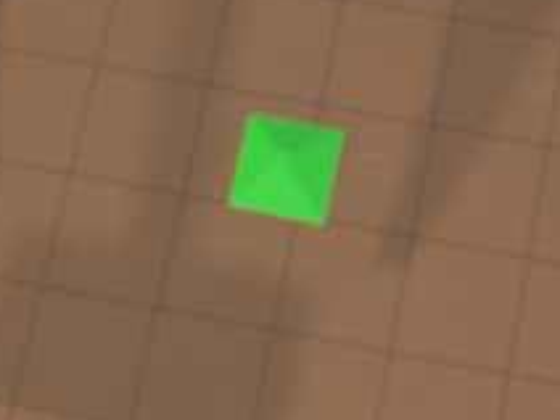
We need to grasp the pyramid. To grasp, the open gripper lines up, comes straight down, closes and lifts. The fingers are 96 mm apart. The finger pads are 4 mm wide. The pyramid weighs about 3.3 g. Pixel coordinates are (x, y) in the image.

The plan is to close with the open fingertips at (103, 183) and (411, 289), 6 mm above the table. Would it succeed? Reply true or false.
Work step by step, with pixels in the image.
Way in: clear.
Between the pads: nothing. They close 13 mm to the side of it.
Answer: false
